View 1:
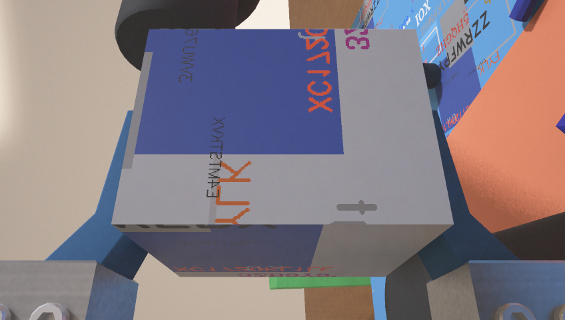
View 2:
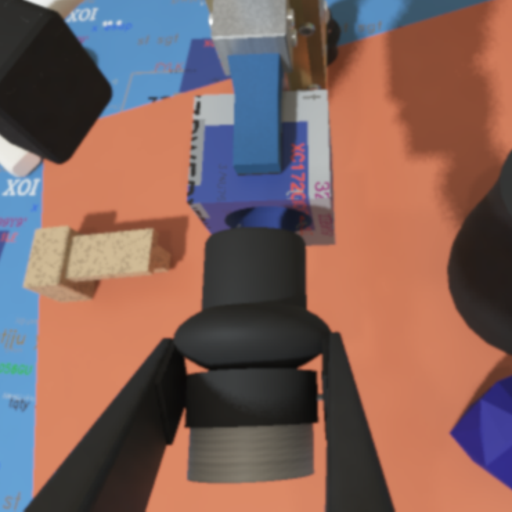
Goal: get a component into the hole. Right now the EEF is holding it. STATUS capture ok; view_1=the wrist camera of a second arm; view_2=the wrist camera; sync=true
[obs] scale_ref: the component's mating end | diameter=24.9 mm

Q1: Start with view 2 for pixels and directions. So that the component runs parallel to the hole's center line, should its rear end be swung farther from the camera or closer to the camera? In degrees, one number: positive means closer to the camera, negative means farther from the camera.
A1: 1

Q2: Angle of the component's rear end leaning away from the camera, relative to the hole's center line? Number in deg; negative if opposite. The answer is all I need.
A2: 1

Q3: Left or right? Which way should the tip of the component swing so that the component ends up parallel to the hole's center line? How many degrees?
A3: 0 deg

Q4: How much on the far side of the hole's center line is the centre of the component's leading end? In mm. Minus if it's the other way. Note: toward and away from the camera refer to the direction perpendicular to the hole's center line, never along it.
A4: -18.6

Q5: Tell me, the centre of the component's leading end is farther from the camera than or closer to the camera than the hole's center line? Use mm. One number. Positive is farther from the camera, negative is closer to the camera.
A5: -18.6

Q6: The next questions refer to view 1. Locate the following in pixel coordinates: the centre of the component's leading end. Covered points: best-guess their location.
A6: (174, 51)

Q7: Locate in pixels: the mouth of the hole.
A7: (260, 97)

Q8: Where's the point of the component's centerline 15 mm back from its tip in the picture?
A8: (183, 1)

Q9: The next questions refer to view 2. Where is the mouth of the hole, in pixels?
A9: (268, 221)

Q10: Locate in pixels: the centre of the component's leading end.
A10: (256, 240)

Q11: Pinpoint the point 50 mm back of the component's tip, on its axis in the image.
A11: (251, 465)

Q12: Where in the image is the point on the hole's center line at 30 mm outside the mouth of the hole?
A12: (267, 328)

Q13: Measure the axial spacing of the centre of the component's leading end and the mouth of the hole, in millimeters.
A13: 11.6 mm

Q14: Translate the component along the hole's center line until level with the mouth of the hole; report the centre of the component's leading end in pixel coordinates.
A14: (257, 197)

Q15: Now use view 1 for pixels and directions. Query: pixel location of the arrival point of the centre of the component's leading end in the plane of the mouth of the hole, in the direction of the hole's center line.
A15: (167, 96)

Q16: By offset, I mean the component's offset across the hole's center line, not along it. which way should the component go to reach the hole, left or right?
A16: right
